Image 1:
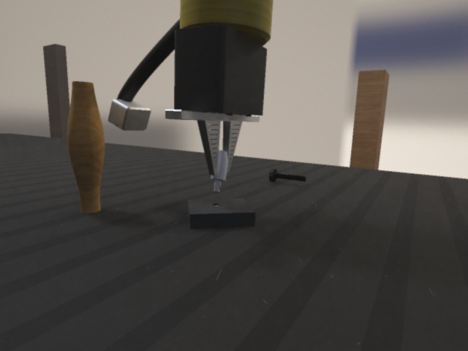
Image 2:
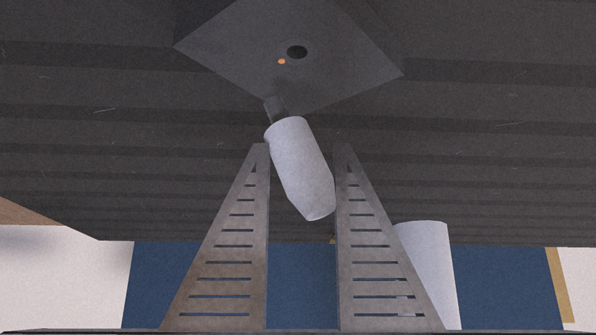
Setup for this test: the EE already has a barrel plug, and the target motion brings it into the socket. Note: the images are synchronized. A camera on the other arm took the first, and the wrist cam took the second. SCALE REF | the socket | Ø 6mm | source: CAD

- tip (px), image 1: (216,192)
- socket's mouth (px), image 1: (215,204)
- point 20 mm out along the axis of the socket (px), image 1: (216,182)
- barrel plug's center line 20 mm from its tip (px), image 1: (219,169)
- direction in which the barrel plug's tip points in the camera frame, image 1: [-0.13, 0.97, -0.19]
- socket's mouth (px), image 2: (297,52)
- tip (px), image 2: (271,100)
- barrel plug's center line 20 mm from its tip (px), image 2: (297,158)
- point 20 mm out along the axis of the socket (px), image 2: (296,114)
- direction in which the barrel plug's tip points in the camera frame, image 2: [-0.36, -0.83, 0.42]
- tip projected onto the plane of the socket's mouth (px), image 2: (273,62)
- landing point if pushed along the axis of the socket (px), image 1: (216,207)

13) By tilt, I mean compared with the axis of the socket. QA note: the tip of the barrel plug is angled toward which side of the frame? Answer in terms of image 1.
Left

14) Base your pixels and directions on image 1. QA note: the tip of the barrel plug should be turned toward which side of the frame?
Right

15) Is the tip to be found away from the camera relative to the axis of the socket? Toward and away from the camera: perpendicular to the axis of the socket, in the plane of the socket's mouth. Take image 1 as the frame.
no

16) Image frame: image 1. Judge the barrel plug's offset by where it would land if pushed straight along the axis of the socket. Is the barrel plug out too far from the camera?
No

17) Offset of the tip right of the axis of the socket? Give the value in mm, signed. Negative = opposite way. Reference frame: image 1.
0

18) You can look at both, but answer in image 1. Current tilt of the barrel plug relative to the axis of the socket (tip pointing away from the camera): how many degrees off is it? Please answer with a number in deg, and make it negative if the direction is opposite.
-21

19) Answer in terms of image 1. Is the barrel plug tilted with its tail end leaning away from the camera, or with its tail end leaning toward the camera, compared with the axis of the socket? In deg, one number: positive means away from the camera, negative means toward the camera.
21

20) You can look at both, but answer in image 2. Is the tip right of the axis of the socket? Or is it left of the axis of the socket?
left
